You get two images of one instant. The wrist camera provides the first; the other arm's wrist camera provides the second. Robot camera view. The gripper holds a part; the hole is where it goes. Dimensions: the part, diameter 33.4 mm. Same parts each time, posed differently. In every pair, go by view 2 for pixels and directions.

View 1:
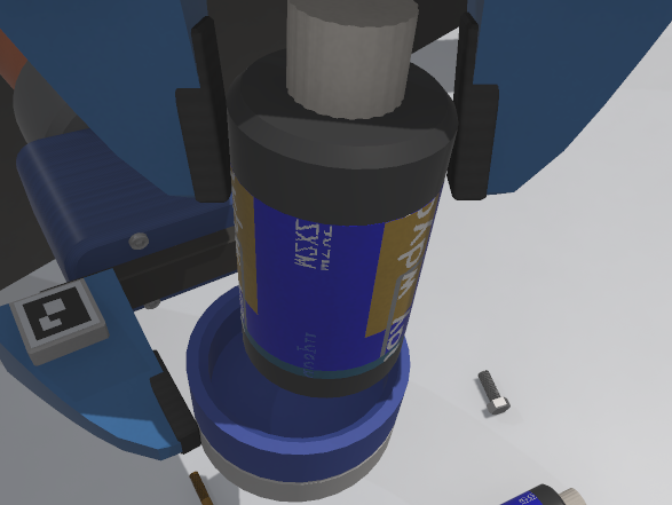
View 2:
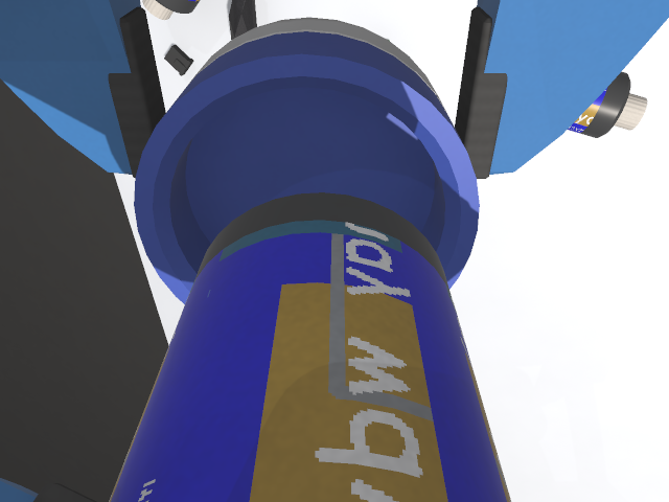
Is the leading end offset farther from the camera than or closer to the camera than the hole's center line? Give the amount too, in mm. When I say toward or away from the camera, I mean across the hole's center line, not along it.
Farther, 4 mm

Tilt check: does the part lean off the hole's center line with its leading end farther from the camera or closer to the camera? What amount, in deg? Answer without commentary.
Farther, 1°
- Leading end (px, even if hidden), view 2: (322, 293)
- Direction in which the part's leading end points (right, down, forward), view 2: [0.01, -0.56, 0.83]
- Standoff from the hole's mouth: 9 mm

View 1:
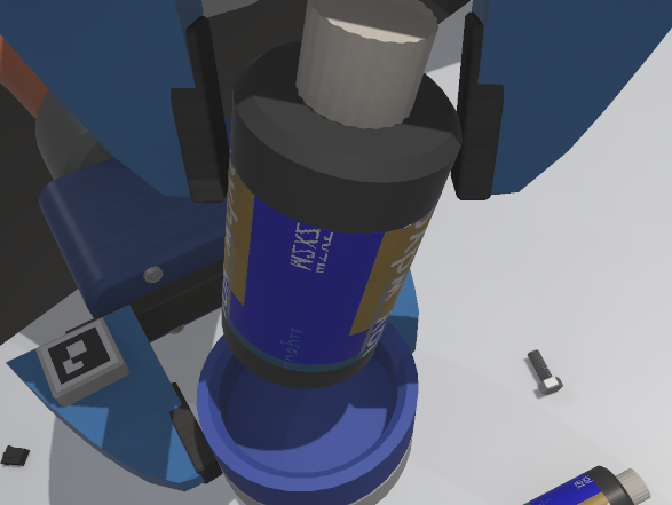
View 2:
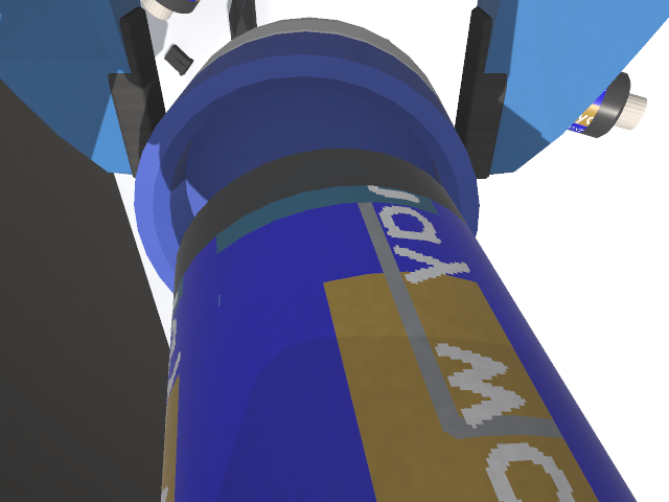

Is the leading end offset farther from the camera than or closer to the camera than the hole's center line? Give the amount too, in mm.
Closer, 5 mm

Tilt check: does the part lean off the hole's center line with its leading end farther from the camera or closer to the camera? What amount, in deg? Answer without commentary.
Closer, 6°
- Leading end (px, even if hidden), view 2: (321, 263)
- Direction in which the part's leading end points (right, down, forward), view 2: [-0.19, -0.66, 0.73]
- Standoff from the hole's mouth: 15 mm

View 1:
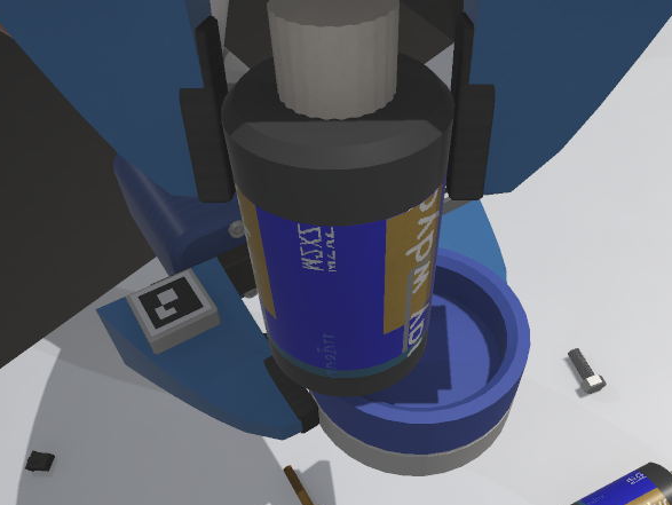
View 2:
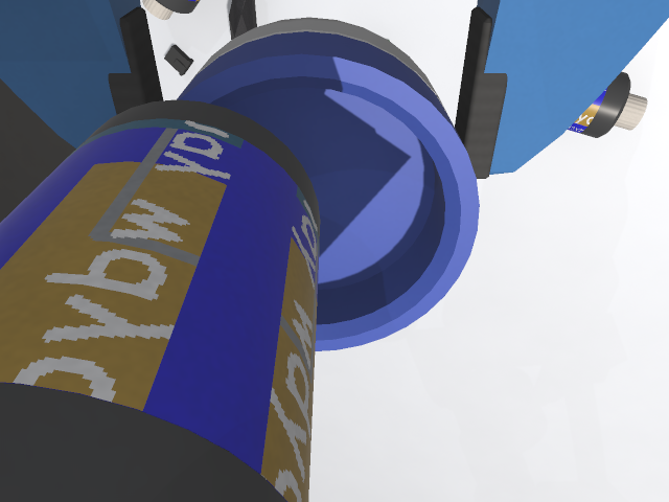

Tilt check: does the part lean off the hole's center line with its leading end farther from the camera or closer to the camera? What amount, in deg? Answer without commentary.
0°
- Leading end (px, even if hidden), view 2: (201, 213)
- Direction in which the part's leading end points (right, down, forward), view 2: [0.00, -0.57, 0.82]
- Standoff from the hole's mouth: 2 mm

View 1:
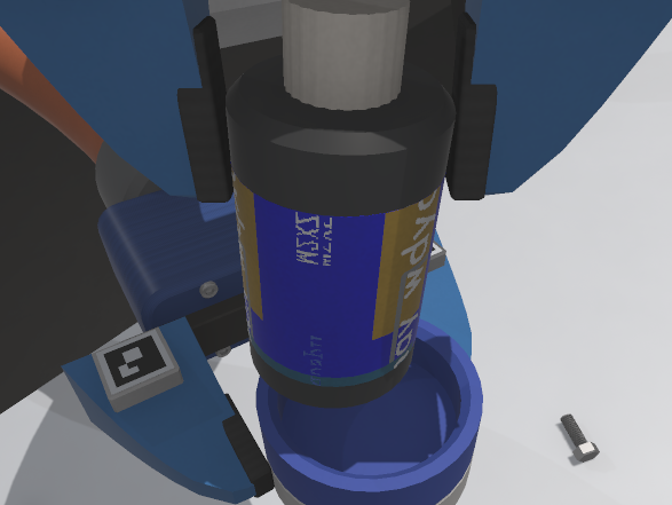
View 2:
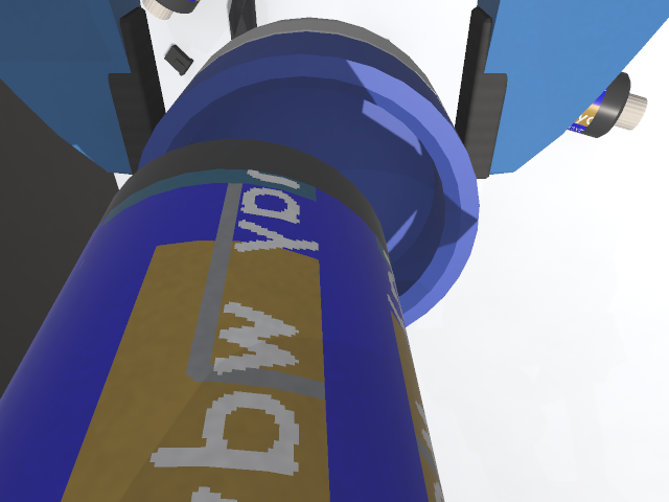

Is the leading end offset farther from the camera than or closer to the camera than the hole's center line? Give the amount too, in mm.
Closer, 3 mm

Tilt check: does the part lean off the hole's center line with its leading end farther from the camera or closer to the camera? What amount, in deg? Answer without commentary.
Closer, 2°
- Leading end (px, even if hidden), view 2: (249, 258)
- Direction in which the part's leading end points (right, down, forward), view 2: [-0.05, -0.60, 0.80]
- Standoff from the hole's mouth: 13 mm

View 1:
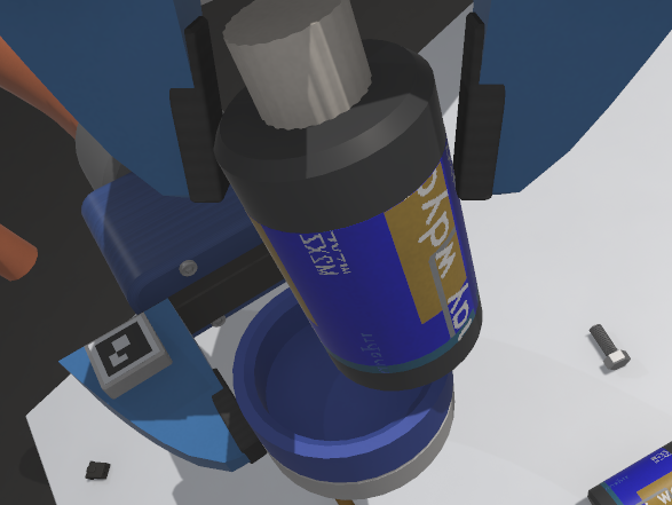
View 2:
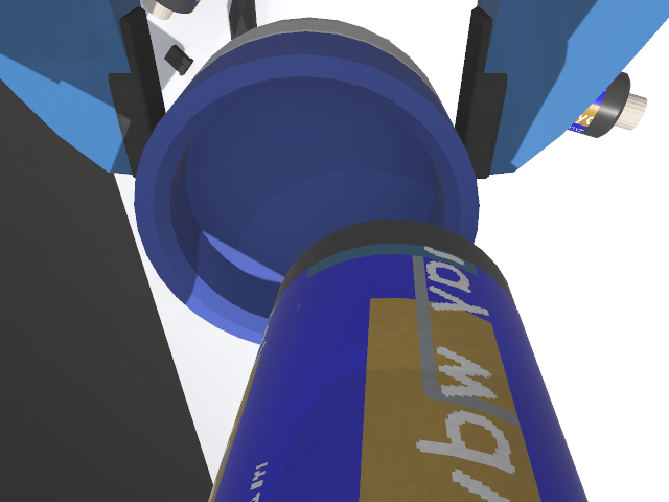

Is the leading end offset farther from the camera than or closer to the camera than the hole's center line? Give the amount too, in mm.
Farther, 10 mm

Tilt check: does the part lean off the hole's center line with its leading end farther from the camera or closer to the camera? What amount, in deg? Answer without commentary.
Farther, 5°
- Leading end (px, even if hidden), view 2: (392, 317)
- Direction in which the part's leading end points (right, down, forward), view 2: [0.09, -0.49, 0.87]
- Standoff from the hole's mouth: 8 mm

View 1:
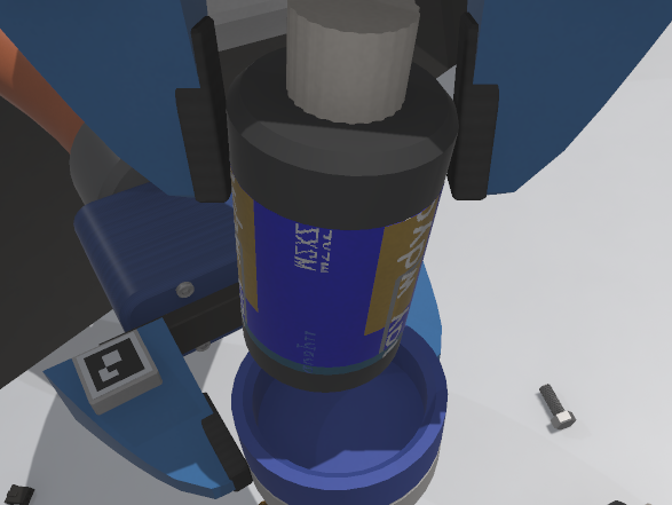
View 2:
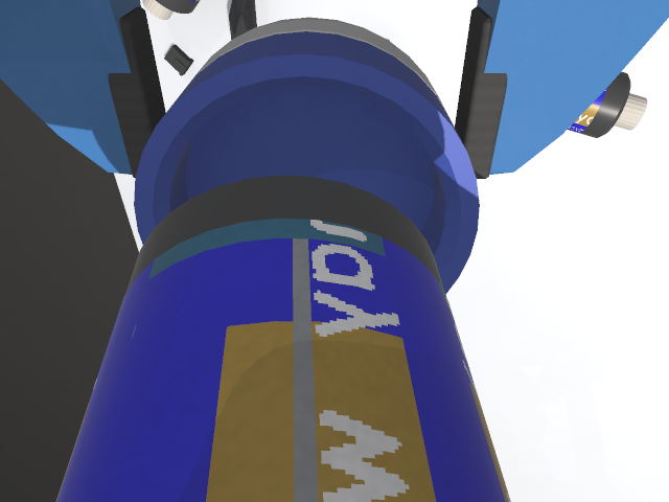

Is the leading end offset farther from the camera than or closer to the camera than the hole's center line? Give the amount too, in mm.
Closer, 3 mm

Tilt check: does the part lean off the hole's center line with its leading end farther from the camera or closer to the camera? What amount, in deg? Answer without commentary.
Closer, 7°
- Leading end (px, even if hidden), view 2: (289, 288)
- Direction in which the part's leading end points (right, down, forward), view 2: [-0.06, -0.66, 0.75]
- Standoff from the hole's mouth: 18 mm
